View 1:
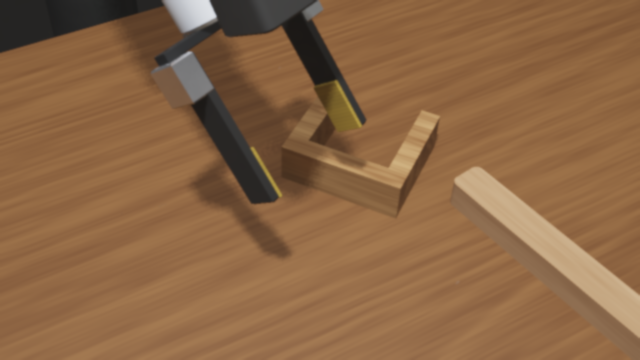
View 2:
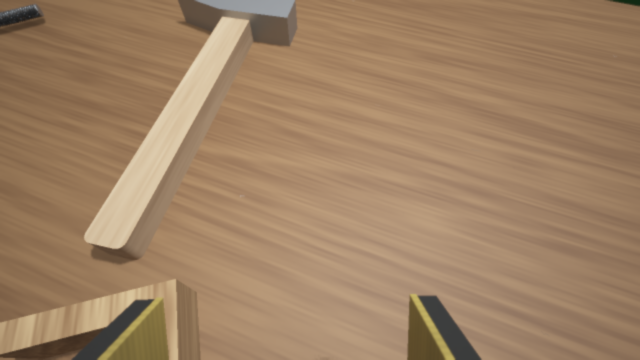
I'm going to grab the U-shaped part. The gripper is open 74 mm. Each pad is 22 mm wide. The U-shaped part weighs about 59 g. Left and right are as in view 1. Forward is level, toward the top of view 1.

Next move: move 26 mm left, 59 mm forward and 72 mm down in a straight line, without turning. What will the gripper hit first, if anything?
The U-shaped part
